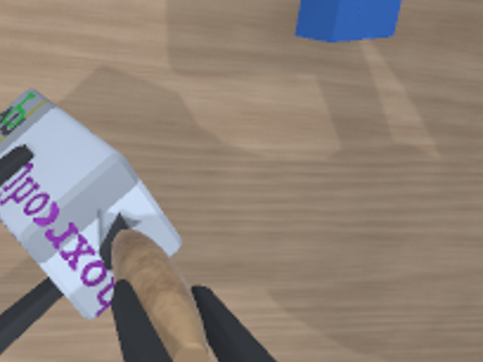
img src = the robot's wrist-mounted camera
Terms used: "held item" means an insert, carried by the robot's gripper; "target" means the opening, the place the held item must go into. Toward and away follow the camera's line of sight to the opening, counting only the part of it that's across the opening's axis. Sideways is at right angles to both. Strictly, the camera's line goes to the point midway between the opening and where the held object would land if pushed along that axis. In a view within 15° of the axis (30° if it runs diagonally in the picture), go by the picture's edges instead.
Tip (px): [119, 235]
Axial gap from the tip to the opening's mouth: 0.29 cm
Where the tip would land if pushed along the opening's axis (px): [113, 229]
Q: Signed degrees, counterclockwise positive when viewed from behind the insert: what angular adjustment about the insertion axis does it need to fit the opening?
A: +31
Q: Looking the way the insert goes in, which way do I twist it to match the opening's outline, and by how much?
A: Counterclockwise, 31°
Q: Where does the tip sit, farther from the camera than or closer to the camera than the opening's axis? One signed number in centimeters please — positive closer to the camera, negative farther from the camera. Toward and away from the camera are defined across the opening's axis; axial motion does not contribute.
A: 0.00
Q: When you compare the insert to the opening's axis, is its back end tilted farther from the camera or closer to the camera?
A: Closer
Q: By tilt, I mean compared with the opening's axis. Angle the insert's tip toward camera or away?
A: toward
